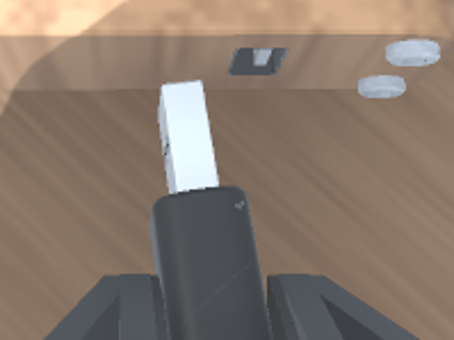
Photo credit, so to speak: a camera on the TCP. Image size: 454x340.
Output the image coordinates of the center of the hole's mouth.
(256, 62)
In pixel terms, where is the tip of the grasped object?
(178, 97)
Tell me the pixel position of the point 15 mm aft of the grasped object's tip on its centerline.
(200, 235)
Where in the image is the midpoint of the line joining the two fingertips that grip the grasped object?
(213, 333)
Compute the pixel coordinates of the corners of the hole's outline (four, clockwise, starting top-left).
(237, 48), (286, 48), (273, 74), (229, 74)
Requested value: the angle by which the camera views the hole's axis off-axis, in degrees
77
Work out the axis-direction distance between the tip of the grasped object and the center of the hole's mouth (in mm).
3.5
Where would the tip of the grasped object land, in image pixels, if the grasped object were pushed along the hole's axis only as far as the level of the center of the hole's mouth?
(178, 66)
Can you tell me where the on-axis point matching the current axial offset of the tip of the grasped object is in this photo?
(258, 93)
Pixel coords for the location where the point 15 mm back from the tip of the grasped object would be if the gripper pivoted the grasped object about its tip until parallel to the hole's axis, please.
(181, 238)
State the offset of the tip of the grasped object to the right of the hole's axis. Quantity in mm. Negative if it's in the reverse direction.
-9.0
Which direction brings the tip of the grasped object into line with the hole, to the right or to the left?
Right
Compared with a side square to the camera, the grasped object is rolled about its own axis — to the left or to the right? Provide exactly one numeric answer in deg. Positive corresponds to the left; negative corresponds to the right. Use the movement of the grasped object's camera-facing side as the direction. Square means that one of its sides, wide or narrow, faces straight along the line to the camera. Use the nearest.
-5
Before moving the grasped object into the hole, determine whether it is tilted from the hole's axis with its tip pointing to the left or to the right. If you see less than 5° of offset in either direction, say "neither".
Left
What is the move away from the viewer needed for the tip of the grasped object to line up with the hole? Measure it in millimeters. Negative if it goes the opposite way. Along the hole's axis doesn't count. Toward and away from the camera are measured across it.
-1.4
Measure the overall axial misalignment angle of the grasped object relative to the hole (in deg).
9
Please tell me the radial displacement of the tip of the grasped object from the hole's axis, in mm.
9.1
